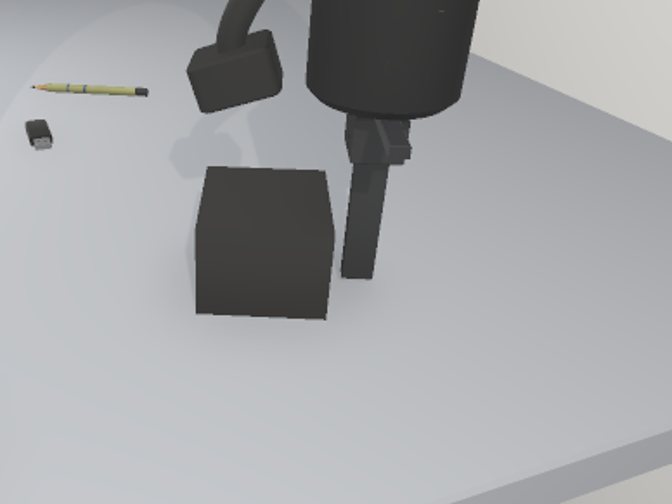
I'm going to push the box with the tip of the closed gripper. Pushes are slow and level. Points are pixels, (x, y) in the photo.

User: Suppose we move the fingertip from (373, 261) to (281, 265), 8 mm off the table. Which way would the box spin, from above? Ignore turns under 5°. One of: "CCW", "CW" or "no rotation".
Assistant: no rotation

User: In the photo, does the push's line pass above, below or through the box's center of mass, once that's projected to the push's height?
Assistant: Through it

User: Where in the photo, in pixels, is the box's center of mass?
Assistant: (263, 238)

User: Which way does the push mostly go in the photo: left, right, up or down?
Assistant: left
